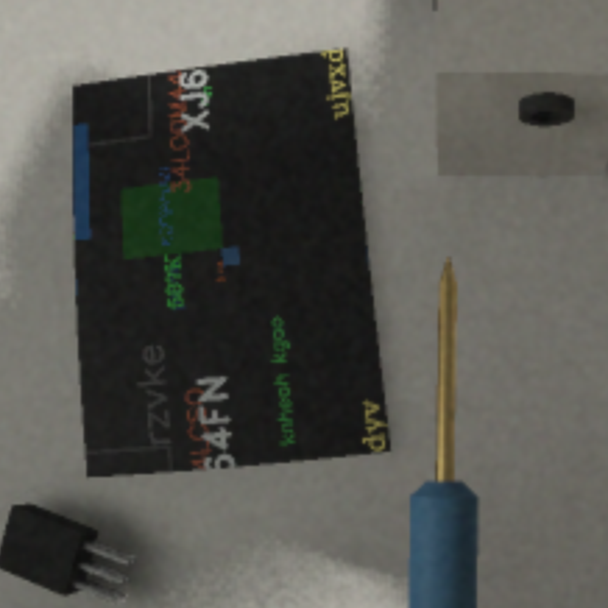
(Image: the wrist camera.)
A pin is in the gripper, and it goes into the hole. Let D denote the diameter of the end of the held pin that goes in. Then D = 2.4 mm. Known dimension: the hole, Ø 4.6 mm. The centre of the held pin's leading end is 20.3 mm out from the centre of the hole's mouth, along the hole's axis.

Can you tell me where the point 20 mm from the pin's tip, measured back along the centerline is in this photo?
x=446, y=408
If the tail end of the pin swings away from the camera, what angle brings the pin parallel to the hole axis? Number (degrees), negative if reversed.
0
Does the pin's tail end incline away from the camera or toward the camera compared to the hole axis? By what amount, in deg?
0 degrees
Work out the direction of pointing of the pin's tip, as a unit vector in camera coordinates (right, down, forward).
[0.02, -0.96, 0.28]
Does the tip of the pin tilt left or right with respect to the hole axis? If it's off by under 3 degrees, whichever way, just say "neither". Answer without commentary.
neither
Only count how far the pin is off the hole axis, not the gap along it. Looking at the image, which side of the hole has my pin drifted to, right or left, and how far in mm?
Left, 13.7 mm
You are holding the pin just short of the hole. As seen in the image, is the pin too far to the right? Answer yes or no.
No
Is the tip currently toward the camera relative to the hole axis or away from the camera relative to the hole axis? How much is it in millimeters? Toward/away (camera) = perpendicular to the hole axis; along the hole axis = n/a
2.2 mm toward
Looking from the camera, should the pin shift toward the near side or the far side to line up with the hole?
Far side
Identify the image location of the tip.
x=448, y=257
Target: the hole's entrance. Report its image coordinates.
x=546, y=116
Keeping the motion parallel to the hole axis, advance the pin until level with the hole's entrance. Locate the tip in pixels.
x=448, y=113
